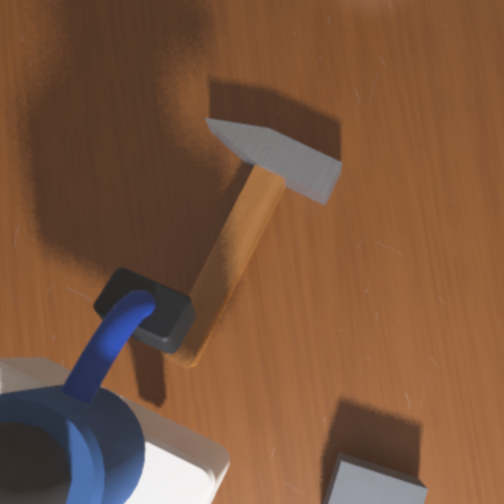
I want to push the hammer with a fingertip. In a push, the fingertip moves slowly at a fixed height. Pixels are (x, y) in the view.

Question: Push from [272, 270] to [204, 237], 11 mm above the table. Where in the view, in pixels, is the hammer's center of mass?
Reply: [277, 170]

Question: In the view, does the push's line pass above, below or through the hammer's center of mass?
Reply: Below it

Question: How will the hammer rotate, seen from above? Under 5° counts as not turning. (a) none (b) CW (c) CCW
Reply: b
